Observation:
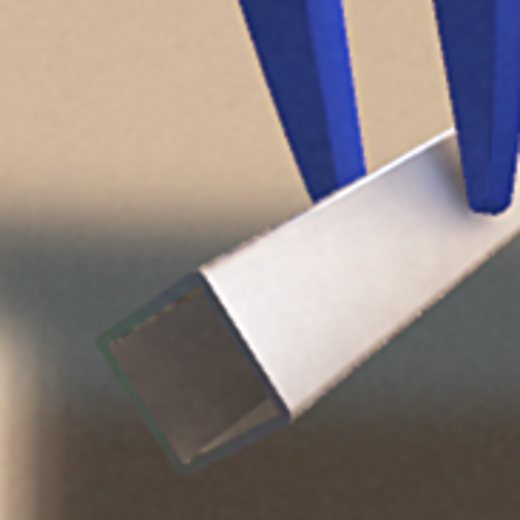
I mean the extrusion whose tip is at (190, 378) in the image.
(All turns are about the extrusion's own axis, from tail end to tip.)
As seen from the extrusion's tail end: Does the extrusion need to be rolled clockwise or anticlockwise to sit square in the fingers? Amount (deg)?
12° anticlockwise
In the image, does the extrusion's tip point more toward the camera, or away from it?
Toward
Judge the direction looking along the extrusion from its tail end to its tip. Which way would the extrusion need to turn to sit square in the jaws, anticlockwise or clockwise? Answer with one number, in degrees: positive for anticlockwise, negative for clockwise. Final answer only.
+12
